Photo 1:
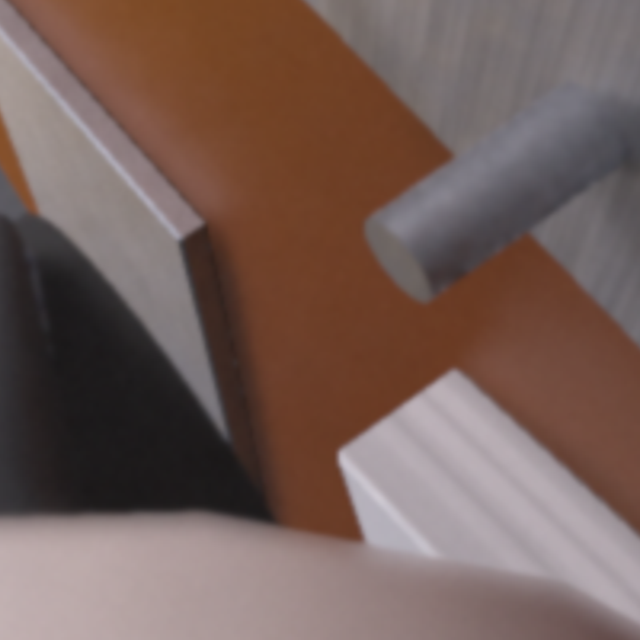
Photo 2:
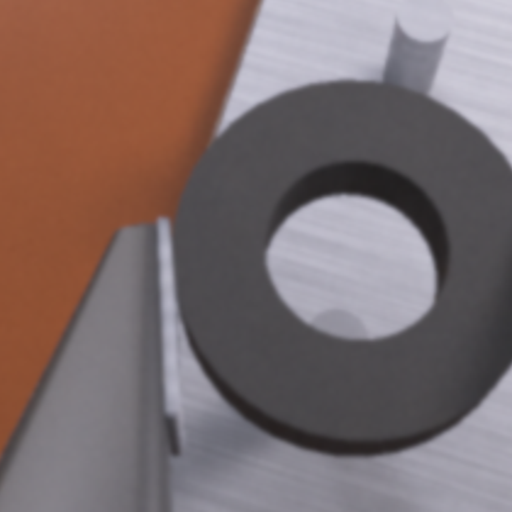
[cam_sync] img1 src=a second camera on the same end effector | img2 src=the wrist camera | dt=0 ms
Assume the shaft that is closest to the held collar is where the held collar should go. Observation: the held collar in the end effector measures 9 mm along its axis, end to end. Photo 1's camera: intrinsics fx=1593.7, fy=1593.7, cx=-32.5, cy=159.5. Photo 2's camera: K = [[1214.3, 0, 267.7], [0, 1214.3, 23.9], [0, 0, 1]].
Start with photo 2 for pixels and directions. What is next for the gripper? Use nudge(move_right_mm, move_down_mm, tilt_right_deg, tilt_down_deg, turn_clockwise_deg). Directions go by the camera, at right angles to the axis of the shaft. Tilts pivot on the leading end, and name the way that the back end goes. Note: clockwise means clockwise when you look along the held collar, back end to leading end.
nudge(0.1, 1.2, 0, 0, 0)

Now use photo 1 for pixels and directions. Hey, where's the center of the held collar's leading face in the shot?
[161, 407]

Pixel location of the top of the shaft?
[396, 260]

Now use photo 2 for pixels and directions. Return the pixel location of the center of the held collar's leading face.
[349, 276]

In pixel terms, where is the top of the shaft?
[336, 341]

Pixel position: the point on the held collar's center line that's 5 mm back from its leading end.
[354, 260]

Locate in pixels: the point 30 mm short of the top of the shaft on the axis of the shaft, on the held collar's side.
[362, 251]

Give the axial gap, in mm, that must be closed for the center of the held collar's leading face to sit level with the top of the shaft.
18.7 mm

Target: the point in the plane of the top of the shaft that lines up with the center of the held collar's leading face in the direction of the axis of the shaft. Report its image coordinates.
[335, 329]

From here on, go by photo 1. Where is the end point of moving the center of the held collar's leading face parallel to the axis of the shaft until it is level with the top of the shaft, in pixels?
[385, 251]
